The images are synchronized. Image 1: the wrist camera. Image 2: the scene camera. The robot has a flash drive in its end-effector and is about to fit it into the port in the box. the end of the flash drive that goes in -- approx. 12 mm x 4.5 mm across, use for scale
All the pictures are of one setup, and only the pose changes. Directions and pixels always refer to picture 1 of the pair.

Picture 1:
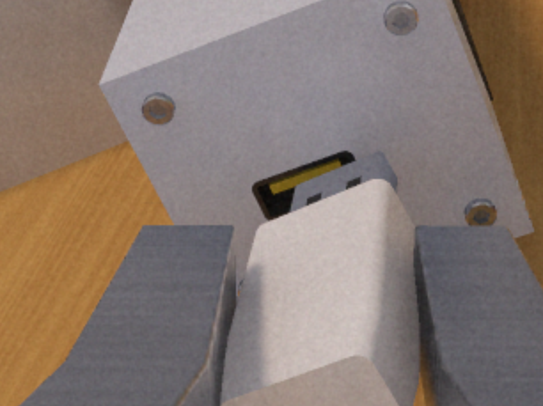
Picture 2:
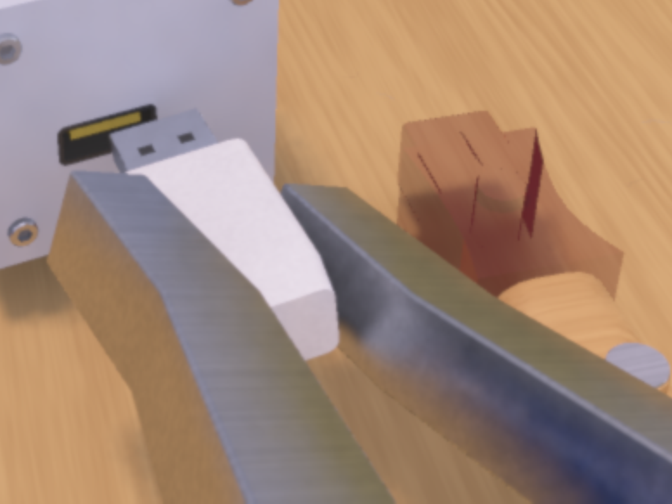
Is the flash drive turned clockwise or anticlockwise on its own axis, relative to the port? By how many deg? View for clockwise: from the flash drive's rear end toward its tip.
anticlockwise, 6 degrees

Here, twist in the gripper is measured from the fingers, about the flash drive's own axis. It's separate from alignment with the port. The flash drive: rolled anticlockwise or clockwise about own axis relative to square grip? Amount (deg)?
anticlockwise, 28 degrees

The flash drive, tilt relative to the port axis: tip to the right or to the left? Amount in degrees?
right, 6 degrees

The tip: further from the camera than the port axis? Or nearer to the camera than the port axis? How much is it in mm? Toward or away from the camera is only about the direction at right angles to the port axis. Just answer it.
nearer, 2 mm

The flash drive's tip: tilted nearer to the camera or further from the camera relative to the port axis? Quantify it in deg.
further, 1 degree

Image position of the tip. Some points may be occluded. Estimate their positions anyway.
[346, 181]

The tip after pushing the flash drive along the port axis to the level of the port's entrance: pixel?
[345, 168]

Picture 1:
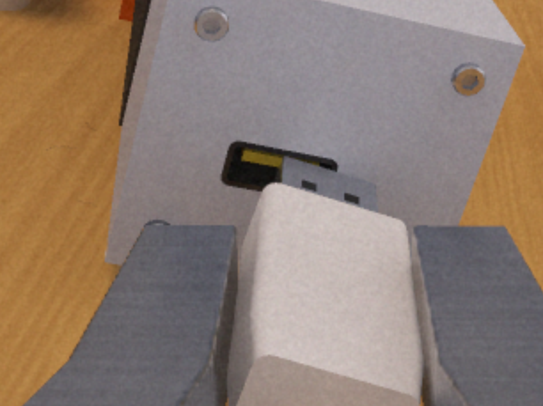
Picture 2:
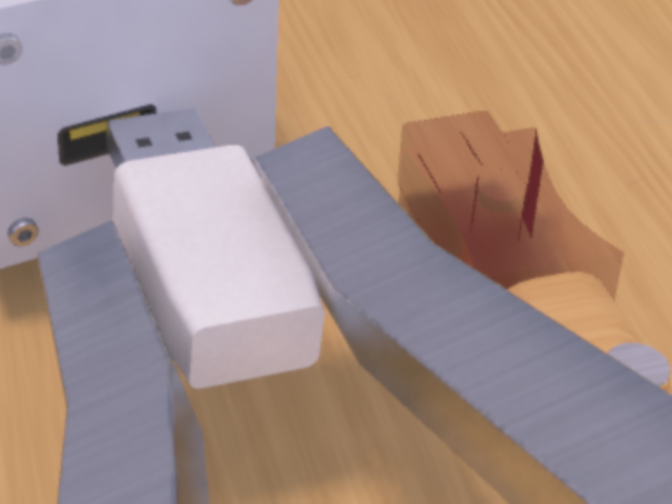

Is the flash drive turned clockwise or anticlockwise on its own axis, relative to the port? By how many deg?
clockwise, 3 degrees

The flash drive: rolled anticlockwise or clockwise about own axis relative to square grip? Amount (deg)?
clockwise, 19 degrees

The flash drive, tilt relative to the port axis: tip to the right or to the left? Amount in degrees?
right, 6 degrees

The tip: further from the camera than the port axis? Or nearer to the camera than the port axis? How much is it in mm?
further, 2 mm

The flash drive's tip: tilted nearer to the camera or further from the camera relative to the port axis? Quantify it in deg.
further, 2 degrees

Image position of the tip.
[324, 184]

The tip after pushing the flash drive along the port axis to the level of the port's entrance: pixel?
[323, 180]
